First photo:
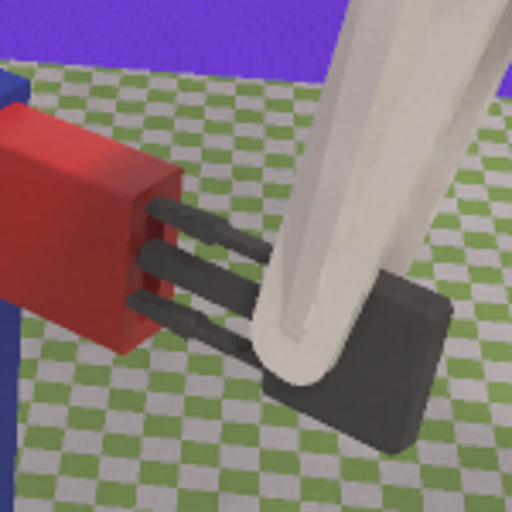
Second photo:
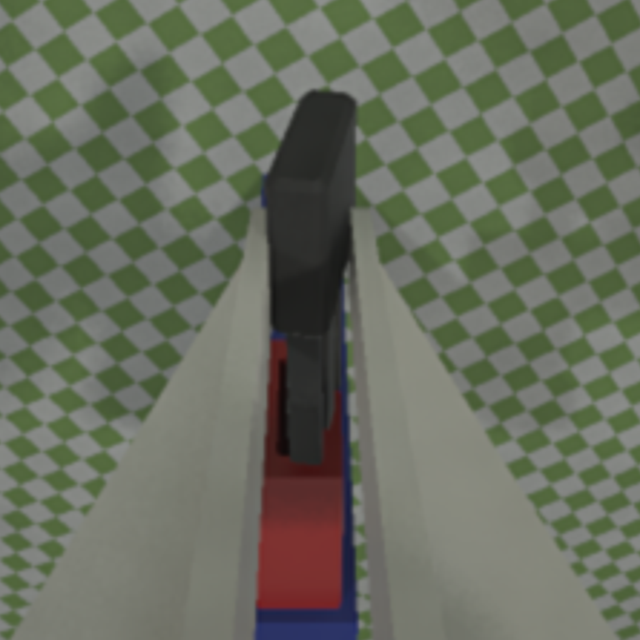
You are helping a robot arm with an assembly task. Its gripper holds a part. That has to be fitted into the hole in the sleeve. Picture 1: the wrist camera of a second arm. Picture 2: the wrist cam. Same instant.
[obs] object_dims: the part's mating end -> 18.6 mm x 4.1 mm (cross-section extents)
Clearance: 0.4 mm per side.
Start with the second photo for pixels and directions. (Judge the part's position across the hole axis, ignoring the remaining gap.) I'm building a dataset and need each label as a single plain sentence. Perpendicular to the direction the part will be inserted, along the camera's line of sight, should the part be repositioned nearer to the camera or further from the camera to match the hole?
It should be repositioned further from the camera.
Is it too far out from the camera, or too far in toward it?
Too far in toward the camera, 3 mm.
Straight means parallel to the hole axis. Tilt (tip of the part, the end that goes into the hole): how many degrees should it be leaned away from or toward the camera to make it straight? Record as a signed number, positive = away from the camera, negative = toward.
2°
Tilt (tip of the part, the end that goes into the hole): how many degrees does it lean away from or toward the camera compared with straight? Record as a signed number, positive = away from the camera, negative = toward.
-2°
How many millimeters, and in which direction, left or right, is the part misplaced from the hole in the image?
3 mm, right
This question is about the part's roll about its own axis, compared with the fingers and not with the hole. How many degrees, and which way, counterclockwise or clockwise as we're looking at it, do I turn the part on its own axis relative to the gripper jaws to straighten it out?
11 degrees counterclockwise
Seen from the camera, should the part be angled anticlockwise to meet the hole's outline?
Yes
